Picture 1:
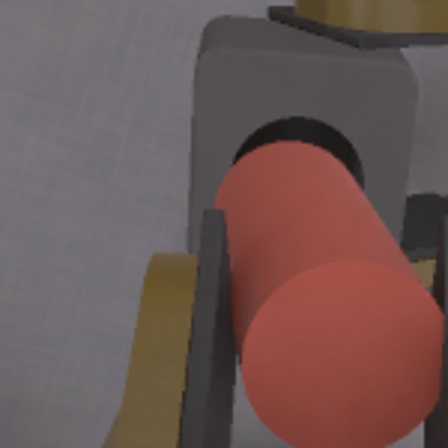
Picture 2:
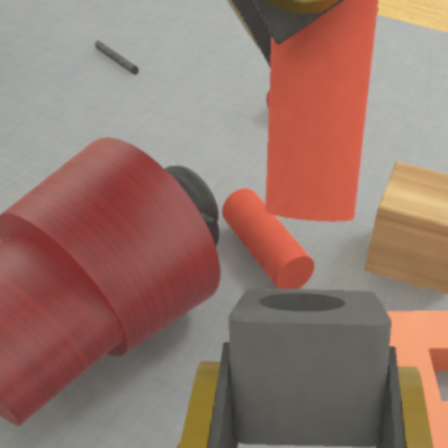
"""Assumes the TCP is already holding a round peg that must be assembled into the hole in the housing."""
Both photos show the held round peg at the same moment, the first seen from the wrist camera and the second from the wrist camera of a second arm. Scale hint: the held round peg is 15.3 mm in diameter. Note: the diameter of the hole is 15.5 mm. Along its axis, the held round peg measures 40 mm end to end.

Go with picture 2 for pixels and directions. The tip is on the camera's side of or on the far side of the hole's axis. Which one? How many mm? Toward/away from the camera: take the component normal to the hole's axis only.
far side, 1.5 mm

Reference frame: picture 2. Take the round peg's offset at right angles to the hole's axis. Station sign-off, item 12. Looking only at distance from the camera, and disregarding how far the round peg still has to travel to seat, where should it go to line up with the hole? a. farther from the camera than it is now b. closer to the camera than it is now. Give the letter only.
b

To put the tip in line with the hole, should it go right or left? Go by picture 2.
left

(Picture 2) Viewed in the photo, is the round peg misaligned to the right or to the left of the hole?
Right

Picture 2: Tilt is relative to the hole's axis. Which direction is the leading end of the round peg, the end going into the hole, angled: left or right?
left

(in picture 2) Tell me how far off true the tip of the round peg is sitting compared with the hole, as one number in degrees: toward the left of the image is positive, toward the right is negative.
3°

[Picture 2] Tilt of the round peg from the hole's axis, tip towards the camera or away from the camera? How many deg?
away, 4°
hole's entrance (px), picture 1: x=296, y=183
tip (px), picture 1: x=288, y=214
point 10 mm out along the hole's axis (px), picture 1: x=300, y=210
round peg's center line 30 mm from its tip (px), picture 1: x=328, y=315
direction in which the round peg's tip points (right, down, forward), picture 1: [-0.16, -0.36, 0.92]
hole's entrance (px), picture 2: x=302, y=301
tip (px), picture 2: x=309, y=214
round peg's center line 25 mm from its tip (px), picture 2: x=322, y=38
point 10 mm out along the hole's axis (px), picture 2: x=303, y=243
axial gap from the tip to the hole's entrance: 14.8 mm
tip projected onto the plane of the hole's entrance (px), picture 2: x=307, y=300
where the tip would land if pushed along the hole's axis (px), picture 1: x=284, y=174

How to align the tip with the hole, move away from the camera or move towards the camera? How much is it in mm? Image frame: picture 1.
away, 1.2 mm

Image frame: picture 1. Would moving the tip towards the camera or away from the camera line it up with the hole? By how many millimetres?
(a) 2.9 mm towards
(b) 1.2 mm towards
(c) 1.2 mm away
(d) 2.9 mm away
c
